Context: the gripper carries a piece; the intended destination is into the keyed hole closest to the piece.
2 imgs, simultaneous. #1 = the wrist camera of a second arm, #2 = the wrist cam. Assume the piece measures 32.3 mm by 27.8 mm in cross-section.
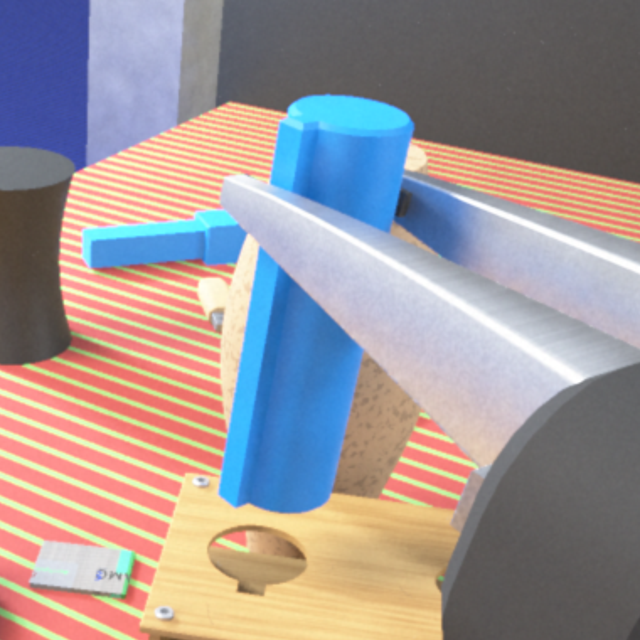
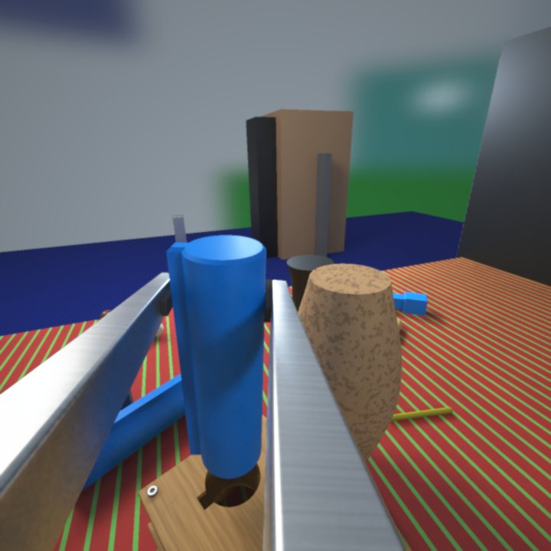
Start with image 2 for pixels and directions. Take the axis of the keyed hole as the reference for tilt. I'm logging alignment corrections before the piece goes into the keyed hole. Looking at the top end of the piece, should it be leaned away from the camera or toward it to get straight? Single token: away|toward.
away

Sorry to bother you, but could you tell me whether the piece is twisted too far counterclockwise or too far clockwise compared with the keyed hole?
Clockwise

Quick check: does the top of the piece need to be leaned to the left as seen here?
Yes.

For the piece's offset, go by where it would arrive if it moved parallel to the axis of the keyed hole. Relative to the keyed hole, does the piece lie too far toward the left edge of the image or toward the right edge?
It lies too far toward the right edge.

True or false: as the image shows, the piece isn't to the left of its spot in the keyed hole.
True

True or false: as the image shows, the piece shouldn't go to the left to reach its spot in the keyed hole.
False

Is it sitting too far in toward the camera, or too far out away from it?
Too far in toward the camera

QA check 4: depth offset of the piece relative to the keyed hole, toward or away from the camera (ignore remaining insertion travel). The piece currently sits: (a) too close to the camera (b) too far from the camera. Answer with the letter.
a

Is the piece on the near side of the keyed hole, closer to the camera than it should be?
Yes
